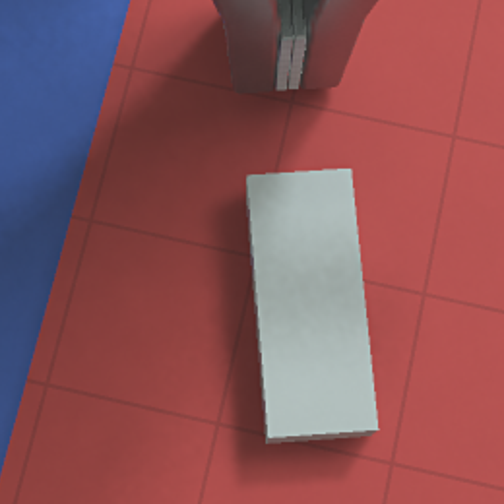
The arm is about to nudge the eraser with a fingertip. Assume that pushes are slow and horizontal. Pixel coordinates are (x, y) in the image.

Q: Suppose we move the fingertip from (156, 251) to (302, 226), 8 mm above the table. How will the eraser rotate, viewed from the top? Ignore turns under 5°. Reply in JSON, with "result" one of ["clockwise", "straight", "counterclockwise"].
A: {"result": "clockwise"}
